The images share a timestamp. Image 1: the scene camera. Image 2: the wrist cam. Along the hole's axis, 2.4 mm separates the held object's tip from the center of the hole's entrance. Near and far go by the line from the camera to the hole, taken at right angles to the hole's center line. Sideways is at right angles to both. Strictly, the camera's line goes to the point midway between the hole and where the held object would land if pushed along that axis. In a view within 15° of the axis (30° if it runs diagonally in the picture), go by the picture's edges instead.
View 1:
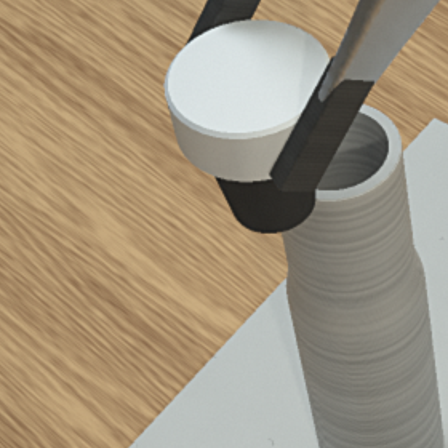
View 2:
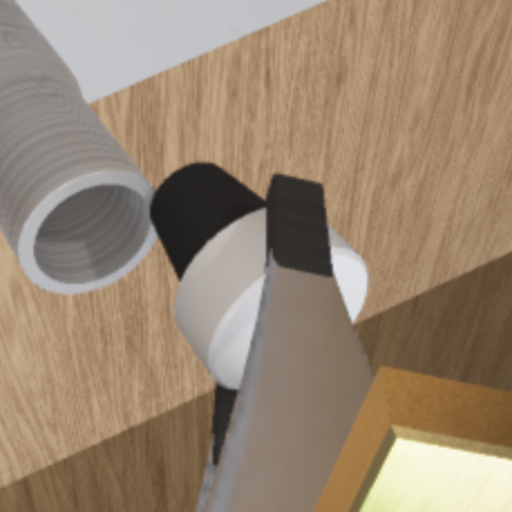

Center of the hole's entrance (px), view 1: (333, 149)
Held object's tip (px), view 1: (273, 201)
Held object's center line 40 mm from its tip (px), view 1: (250, 90)
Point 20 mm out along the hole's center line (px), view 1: (325, 95)
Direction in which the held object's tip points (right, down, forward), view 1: [0.05, 0.64, 0.77]
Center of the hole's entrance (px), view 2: (94, 236)
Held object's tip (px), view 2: (190, 199)
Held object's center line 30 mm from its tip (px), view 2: (255, 279)
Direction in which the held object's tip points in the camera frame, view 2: [-0.52, -0.63, 0.57]
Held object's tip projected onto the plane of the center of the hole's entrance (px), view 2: (185, 194)
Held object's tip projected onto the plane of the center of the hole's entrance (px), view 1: (275, 207)

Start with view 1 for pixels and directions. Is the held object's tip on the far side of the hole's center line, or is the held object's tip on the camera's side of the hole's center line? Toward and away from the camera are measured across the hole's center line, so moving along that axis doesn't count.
Camera's side

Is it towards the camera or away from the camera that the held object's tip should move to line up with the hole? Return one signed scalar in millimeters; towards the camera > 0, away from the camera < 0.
-16.4

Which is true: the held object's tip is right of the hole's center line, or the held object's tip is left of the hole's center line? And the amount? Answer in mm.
Left, 17.6 mm

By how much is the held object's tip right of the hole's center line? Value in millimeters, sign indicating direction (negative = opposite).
-17.6
